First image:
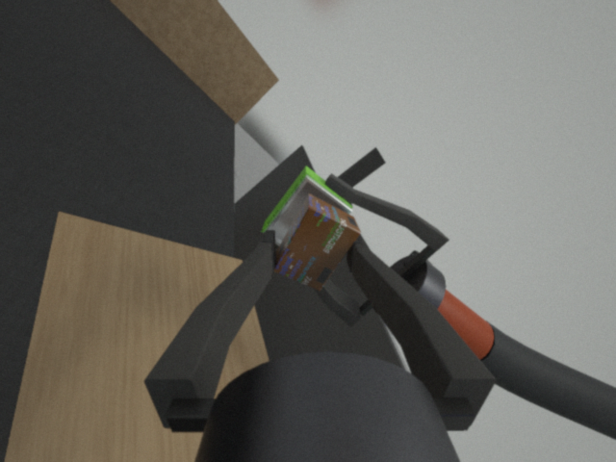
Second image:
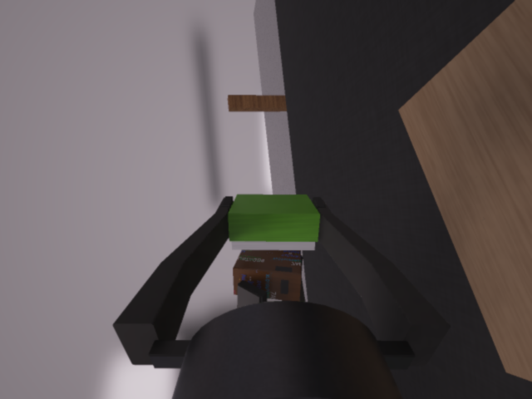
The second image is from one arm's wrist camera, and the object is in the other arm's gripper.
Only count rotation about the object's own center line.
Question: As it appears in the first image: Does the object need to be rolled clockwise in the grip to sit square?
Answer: No

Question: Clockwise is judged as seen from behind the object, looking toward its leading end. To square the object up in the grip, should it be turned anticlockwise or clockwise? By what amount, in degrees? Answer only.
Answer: 27° anticlockwise
